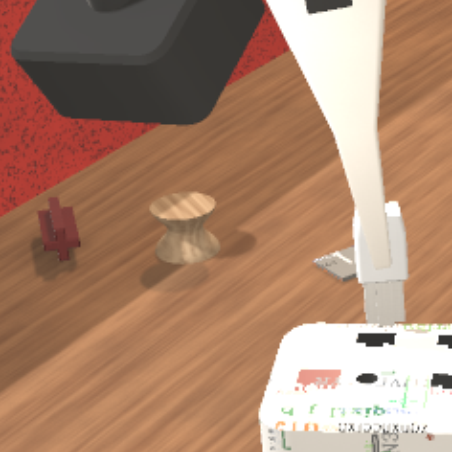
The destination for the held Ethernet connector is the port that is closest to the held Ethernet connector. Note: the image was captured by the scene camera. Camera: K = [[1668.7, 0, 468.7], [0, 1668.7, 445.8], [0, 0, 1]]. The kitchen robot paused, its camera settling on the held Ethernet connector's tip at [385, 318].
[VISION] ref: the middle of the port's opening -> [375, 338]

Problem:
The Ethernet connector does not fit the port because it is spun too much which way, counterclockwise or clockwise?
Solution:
counterclockwise
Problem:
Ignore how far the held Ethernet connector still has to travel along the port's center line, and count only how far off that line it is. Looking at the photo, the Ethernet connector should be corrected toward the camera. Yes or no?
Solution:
No
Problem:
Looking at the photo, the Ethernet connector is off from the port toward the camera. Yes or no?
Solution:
Yes
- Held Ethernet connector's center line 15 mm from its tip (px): [382, 274]
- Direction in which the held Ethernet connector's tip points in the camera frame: [0.03, 0.85, 0.53]
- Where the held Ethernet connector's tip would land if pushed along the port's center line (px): [386, 341]
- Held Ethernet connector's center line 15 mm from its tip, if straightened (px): [383, 274]
